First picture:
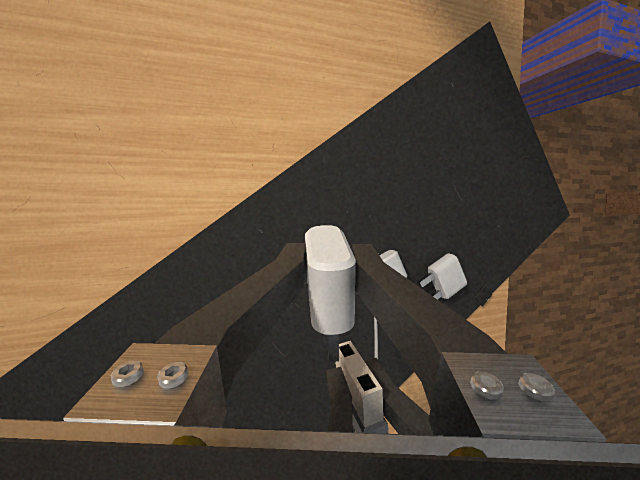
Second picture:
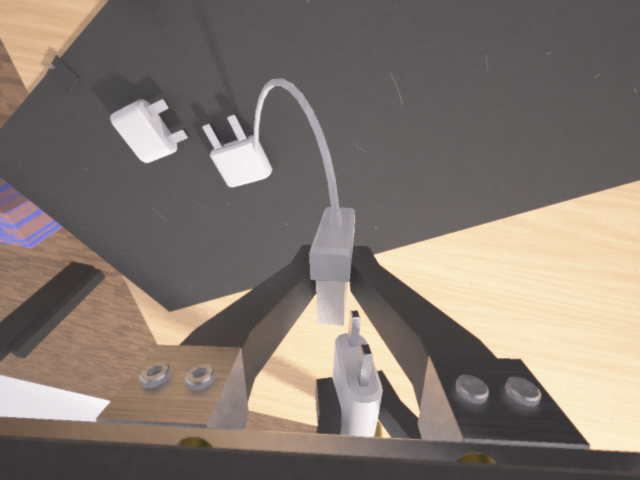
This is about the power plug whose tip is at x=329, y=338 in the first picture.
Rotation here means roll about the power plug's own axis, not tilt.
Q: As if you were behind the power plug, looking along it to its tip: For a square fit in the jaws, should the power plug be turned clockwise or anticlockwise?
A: Clockwise

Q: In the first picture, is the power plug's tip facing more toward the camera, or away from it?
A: Away
